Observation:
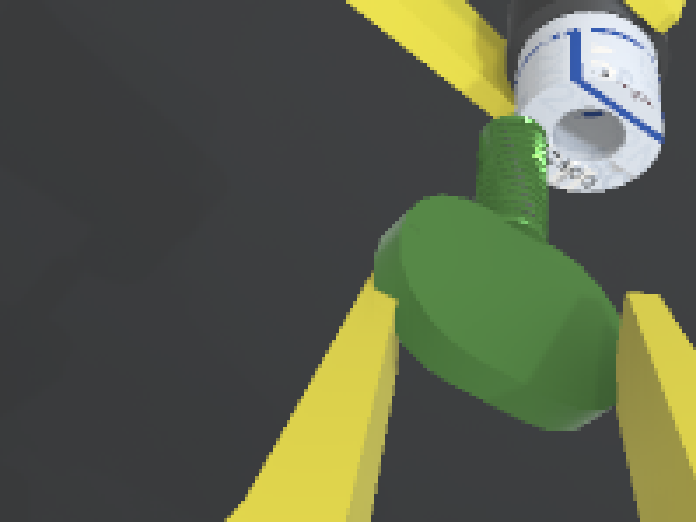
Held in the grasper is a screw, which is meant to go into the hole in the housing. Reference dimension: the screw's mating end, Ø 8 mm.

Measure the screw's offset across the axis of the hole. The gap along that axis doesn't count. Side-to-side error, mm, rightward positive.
-8.4 mm
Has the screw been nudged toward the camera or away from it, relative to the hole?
Toward it
